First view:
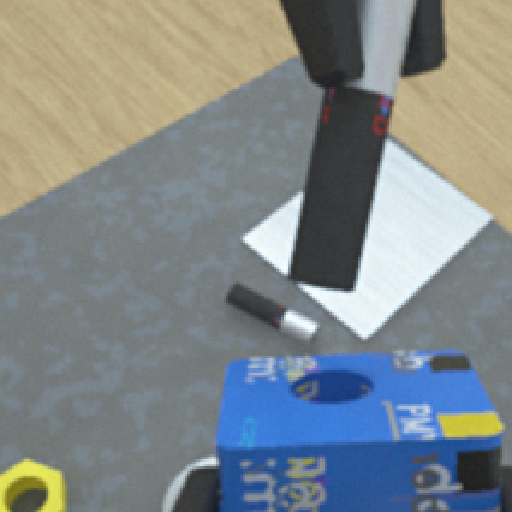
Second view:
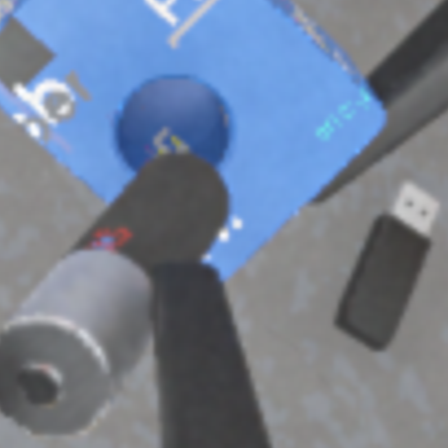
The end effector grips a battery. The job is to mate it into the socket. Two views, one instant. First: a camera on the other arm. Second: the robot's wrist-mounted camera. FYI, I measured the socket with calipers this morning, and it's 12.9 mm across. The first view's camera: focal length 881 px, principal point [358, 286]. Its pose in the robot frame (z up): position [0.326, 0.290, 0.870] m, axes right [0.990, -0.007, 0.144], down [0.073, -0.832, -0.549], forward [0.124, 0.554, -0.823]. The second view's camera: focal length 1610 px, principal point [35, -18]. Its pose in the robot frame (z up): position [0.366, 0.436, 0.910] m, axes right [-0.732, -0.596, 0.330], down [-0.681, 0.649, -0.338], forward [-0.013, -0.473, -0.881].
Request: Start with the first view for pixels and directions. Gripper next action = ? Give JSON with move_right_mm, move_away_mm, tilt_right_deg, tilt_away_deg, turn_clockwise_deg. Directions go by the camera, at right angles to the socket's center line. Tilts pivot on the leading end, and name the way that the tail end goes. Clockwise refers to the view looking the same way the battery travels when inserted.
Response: {"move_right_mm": 1.3, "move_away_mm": -1.6, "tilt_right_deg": -13, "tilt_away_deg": -13, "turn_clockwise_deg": 0}
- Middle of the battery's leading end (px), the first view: [320, 285]
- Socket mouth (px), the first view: [332, 383]
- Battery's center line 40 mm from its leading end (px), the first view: [375, 17]
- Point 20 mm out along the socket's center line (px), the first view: [329, 258]
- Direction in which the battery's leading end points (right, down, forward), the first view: [-0.20, 0.98, 0.09]
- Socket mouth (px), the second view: [174, 134]
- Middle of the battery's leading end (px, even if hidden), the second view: [181, 199]
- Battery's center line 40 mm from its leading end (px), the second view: [61, 359]
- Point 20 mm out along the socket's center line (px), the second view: [187, 195]
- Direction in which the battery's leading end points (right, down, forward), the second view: [0.33, -0.20, 0.92]
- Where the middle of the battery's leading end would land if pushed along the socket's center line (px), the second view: [171, 152]
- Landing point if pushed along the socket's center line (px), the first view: [323, 379]
